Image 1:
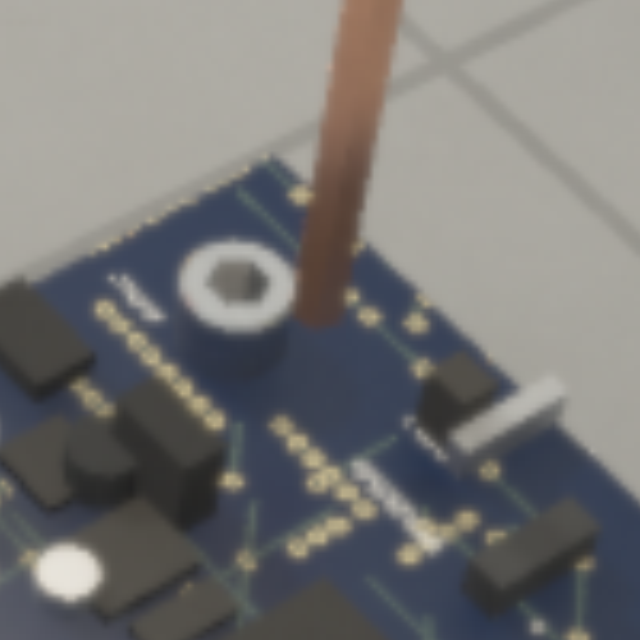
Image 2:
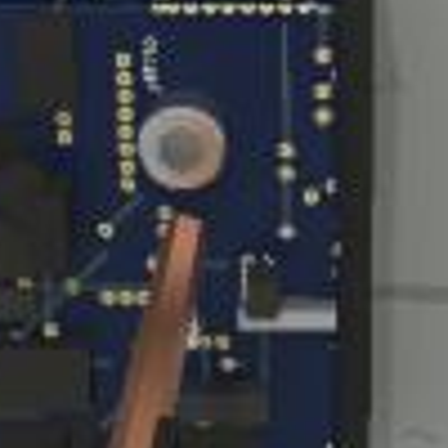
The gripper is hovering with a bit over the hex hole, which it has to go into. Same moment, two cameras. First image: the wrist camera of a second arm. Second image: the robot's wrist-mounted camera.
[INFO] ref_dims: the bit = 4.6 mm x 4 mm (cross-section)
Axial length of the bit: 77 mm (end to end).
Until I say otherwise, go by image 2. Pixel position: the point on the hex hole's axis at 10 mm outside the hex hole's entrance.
[174, 181]

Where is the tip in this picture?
[185, 234]

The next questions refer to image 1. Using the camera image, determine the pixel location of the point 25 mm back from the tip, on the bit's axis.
[360, 65]

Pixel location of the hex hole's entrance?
[239, 282]

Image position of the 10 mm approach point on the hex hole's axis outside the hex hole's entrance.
[255, 193]

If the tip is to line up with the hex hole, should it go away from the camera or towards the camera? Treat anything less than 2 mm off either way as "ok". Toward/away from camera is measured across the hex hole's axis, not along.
Away

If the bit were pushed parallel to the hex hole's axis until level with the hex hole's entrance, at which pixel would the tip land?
[309, 343]

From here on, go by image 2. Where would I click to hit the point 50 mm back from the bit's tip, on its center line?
[144, 419]

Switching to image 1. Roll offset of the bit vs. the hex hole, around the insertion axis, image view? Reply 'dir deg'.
ccw 14

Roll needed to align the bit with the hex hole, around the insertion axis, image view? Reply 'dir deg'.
cw 14

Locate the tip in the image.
[316, 310]

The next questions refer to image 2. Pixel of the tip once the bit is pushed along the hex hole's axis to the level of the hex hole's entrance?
[188, 221]

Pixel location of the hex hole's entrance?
[181, 150]

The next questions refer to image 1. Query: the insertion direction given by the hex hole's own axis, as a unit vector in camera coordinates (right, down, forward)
[-0.06, 0.58, 0.82]

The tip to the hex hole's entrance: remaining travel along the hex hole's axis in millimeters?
4 mm

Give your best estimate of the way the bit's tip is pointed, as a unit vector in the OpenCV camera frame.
[-0.04, 0.60, 0.80]

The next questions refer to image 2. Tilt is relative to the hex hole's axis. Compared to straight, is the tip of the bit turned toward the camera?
No

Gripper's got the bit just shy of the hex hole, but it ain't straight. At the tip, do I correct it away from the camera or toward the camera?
Toward

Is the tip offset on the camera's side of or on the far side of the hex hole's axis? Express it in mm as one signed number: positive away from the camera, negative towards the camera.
8

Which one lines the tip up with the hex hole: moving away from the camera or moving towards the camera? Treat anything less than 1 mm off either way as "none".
Towards
